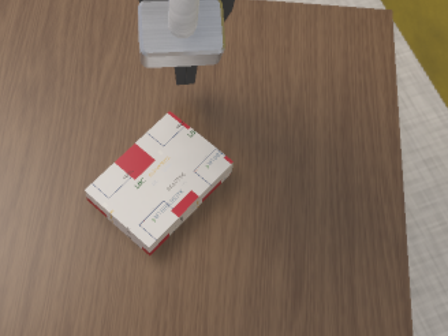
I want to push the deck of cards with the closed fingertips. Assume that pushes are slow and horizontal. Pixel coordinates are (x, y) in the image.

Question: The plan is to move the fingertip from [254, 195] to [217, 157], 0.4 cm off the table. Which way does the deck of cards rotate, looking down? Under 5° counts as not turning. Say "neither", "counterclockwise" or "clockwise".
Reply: counterclockwise
